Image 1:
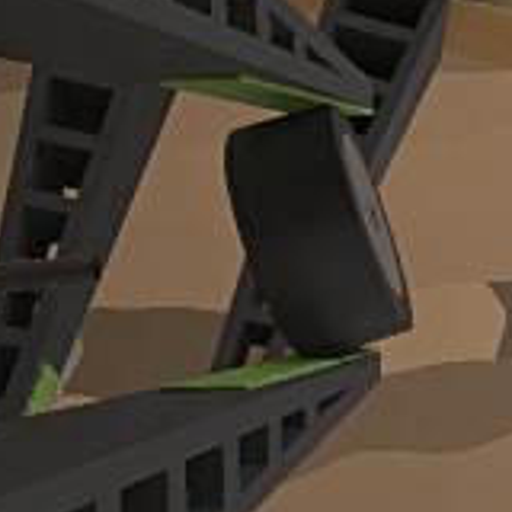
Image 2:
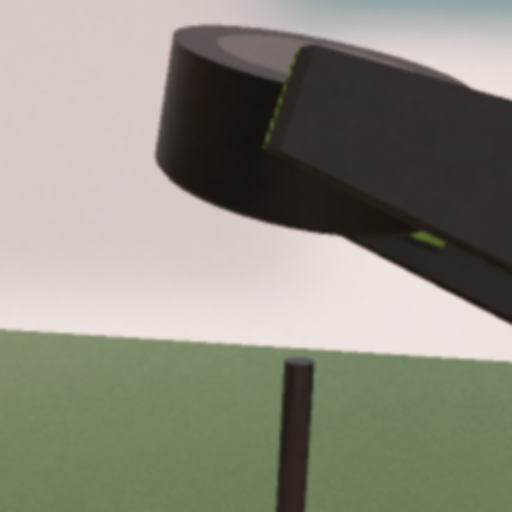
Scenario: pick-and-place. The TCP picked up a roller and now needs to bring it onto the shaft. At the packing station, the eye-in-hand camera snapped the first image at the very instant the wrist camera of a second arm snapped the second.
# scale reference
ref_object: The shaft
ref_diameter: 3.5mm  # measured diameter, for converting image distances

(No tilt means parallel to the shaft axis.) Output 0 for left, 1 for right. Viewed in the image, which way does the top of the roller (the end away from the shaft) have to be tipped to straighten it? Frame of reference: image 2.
0
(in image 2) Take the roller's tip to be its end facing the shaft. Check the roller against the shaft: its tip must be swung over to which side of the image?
Right
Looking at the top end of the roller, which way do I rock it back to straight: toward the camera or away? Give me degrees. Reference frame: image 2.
Away from the camera, 11°
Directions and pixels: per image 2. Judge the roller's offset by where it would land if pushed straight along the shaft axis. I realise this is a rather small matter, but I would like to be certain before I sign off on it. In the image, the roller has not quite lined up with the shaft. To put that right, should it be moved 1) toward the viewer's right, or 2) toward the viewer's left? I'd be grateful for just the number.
1
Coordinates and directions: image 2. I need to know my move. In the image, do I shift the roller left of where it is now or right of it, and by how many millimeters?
Right of it, 1.3 mm
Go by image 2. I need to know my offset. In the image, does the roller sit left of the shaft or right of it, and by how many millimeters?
Left of it, 1.3 mm
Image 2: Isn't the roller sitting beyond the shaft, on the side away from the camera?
No
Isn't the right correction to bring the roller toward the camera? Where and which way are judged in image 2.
No
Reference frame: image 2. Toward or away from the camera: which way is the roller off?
Toward the camera
